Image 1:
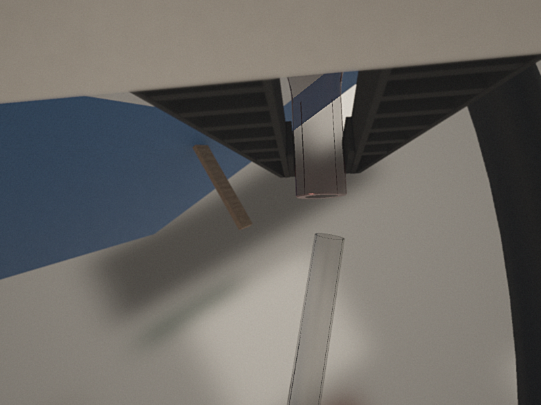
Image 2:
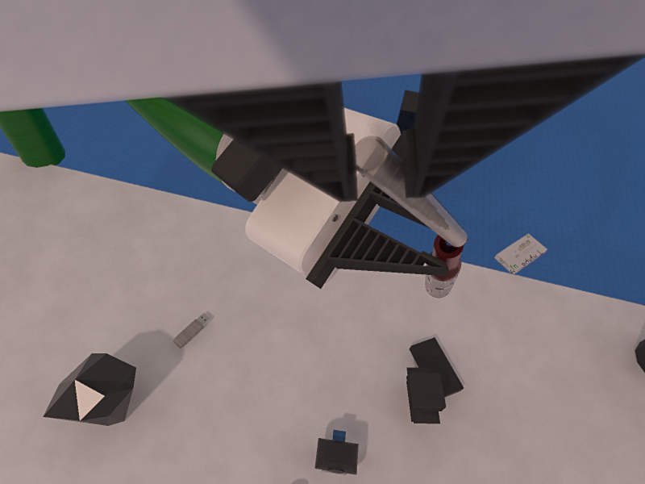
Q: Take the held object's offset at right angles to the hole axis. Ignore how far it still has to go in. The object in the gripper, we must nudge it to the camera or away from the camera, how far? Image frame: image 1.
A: To the camera, 3.0 mm.
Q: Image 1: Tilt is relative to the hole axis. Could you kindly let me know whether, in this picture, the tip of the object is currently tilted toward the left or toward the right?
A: The tip is tilted toward the right.
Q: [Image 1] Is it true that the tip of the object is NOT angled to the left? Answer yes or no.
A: yes
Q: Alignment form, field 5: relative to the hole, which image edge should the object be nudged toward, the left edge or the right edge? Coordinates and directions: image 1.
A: Left edge
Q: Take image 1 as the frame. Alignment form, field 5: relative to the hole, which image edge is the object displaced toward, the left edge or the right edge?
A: Right edge
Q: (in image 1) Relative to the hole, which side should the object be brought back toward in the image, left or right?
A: Left
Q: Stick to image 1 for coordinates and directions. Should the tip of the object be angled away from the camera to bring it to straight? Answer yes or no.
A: no
